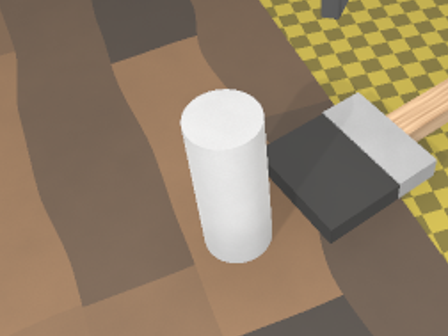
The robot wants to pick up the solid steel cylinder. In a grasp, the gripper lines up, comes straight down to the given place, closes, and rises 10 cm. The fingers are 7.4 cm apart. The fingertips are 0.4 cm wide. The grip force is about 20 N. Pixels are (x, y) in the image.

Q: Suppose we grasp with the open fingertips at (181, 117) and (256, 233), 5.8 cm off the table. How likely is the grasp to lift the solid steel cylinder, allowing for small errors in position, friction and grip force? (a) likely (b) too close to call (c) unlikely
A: a
